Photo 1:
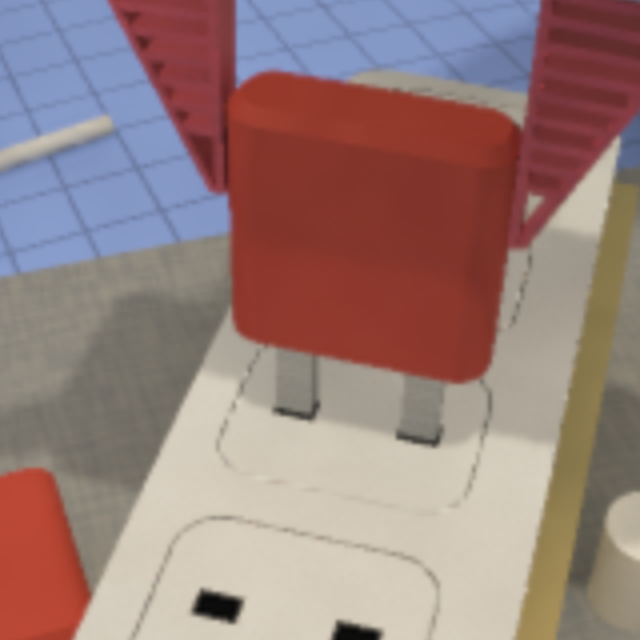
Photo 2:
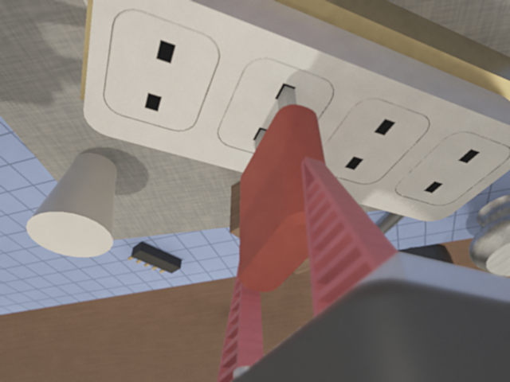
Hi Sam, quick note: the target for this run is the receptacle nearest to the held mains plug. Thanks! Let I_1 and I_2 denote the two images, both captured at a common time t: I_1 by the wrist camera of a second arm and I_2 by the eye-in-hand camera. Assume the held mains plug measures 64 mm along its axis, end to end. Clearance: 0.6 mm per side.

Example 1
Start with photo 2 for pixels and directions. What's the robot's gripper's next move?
It's lined up and straight, so slide it straight in.
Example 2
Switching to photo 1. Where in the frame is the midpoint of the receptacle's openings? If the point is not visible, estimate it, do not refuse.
[357, 420]
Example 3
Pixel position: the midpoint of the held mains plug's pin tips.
[357, 418]
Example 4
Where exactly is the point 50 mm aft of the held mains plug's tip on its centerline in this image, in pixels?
[371, 185]
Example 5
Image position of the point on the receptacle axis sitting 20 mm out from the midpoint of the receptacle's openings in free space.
[361, 335]
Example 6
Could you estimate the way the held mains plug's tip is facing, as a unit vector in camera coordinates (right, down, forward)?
[-0.08, 0.65, 0.75]
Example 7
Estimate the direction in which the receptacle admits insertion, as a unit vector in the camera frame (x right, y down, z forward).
[-0.08, 0.65, 0.75]
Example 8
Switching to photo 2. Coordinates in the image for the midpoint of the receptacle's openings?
[272, 115]
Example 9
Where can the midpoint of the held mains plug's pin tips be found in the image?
[273, 115]
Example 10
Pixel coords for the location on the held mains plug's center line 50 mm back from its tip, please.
[280, 221]
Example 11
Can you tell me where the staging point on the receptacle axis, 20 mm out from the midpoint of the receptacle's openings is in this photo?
[275, 151]
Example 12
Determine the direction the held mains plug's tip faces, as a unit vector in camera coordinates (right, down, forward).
[-0.01, -0.77, 0.64]
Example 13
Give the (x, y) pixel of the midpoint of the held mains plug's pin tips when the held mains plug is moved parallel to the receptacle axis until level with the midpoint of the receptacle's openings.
[273, 115]
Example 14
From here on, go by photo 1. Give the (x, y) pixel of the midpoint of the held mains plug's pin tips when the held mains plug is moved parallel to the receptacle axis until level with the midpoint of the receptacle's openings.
[357, 418]
